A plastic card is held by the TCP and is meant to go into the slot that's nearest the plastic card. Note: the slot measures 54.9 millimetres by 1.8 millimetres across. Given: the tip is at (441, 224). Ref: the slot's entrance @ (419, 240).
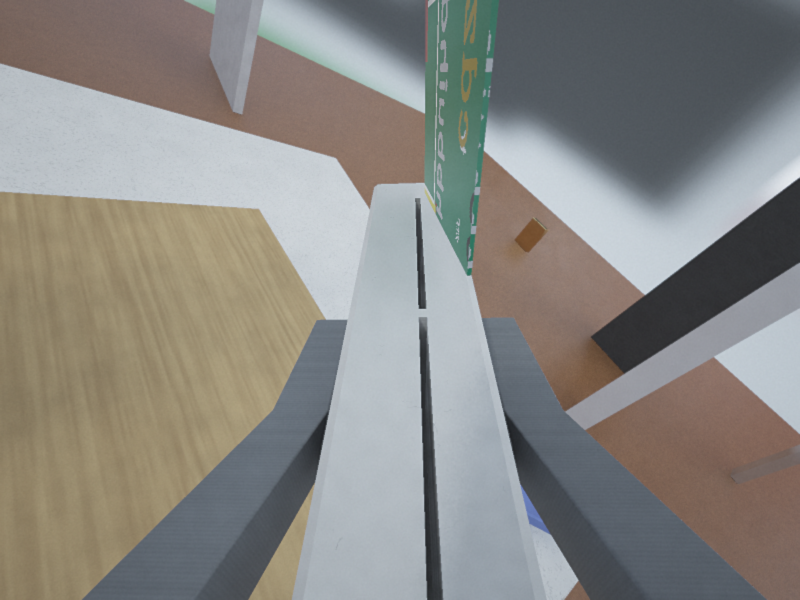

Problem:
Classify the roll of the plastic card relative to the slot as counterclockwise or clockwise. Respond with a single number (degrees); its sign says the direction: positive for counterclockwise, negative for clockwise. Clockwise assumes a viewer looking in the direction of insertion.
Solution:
6.8
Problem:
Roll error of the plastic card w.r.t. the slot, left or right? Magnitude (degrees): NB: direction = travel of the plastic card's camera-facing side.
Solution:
right, 6.8°
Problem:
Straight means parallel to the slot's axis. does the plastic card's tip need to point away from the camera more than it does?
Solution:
yes
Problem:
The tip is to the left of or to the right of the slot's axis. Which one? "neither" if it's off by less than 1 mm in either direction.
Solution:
right
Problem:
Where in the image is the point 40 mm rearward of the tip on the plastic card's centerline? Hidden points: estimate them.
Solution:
(449, 27)
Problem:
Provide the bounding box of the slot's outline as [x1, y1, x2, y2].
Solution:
[415, 198, 426, 307]
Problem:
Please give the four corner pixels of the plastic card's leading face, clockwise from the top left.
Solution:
(425, 194), (427, 194), (469, 272), (465, 273)
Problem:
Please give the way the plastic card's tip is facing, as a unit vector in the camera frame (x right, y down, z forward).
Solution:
[0.04, 0.82, 0.57]
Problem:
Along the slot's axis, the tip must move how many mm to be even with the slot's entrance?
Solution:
5.1 mm
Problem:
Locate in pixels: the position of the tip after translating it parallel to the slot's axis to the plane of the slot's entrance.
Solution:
(441, 241)
